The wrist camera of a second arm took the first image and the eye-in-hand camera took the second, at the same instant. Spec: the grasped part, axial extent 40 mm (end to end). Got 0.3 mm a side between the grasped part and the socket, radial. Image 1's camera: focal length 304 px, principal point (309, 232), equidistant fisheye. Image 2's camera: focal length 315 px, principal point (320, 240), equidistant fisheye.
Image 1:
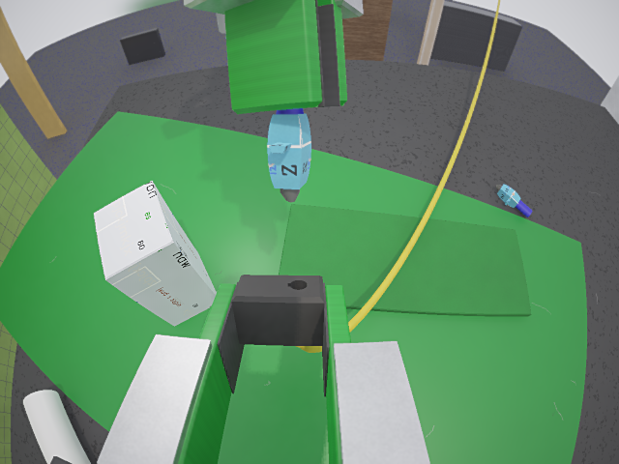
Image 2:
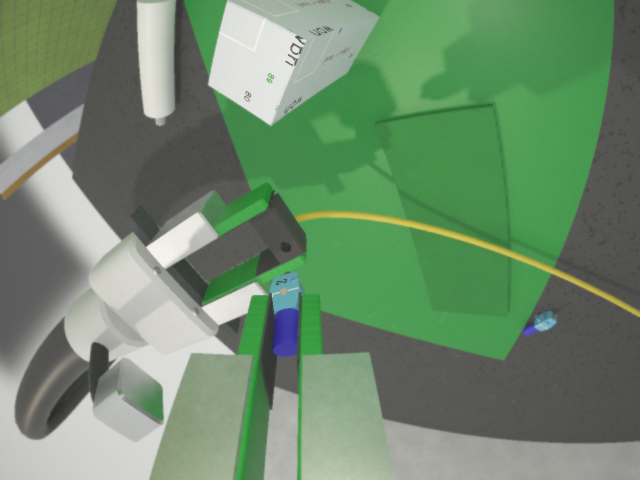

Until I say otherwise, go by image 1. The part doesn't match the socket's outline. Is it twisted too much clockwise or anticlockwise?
clockwise

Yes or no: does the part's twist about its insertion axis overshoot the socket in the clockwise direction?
Yes

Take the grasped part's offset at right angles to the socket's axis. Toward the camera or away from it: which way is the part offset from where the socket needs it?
Away

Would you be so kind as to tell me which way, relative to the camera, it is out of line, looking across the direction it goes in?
Away from the camera

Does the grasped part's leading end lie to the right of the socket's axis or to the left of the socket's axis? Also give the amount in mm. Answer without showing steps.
1.6 mm left

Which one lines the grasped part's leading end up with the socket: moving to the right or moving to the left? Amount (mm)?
1.6 mm right

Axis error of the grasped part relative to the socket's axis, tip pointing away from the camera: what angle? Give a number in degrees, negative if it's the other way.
0
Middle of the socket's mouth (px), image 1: (298, 284)
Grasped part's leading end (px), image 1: (291, 201)
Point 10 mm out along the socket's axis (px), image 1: (298, 257)
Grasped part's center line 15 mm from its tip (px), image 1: (290, 149)
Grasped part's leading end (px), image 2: (289, 273)
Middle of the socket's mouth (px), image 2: (286, 247)
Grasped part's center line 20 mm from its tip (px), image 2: (287, 306)
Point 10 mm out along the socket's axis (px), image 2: (285, 258)
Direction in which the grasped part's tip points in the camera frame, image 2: [-0.06, -0.49, 0.87]
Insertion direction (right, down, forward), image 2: [-0.06, -0.49, 0.87]
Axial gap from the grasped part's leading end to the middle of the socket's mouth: 26.3 mm
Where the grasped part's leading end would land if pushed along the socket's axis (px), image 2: (290, 241)
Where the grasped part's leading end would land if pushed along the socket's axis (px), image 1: (293, 278)

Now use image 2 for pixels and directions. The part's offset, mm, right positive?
1.9 mm

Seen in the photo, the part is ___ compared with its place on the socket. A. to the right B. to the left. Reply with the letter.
A
